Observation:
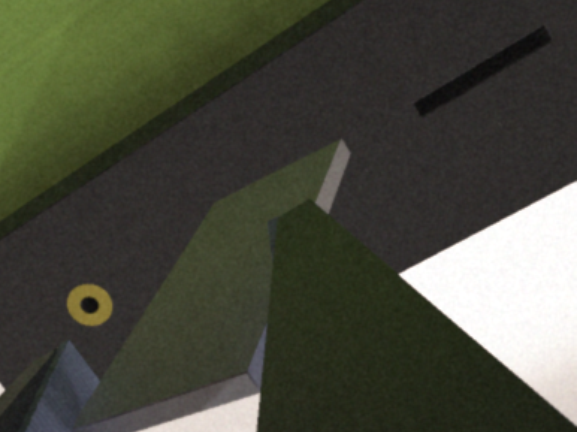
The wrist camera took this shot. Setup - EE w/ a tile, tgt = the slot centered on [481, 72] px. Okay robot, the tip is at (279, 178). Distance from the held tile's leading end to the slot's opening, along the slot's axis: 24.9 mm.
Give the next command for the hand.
Tilt the tile's tail end 14° right and 9° up in the image, pivoting on its tip. Shift the tile 36.4 mm right and 14.4 mm up in the image. Then guide it straight in.
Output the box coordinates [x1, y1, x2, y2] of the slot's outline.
[413, 24, 552, 117]
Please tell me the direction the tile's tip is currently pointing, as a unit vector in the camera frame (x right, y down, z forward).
[0.39, -0.48, 0.79]
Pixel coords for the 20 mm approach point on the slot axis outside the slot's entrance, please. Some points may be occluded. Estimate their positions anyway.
(518, 92)
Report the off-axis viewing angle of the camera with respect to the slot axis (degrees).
19°
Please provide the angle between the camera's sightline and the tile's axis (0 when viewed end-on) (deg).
27°
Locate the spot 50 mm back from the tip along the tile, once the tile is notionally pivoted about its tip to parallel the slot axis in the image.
(305, 311)
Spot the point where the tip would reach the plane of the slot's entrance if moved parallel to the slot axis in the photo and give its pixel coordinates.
(272, 142)
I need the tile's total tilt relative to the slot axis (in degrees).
17°
